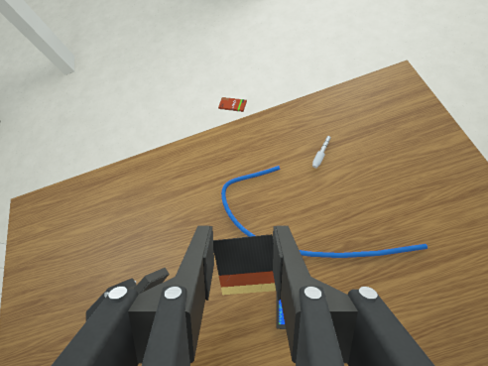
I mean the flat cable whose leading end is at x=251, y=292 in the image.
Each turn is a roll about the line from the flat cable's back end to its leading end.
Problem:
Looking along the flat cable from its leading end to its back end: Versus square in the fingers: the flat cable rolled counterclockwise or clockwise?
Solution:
counterclockwise

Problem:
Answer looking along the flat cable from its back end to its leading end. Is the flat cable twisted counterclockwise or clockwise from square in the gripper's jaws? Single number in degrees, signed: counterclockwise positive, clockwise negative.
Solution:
-5

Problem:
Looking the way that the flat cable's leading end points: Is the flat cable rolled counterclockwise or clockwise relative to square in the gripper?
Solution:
clockwise

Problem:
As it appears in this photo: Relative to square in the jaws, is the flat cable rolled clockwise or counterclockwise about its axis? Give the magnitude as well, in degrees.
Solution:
clockwise, 5°
